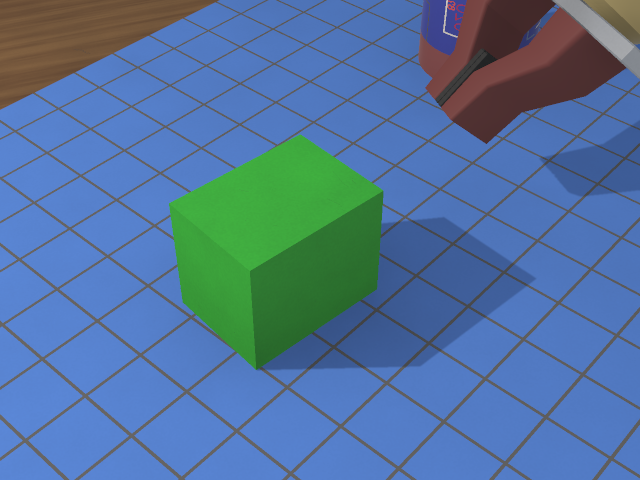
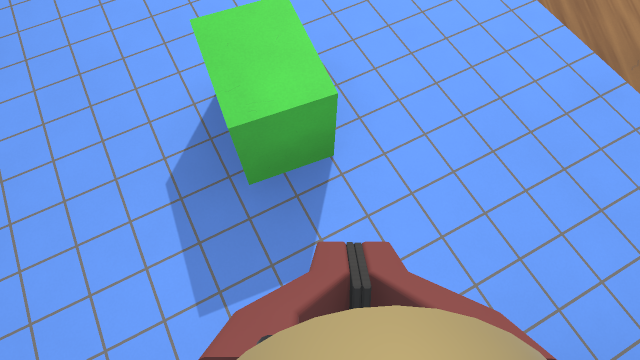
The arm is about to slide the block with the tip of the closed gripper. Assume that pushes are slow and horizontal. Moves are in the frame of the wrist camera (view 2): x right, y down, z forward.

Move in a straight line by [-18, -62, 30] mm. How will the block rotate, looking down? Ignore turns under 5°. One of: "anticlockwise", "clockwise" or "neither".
anticlockwise
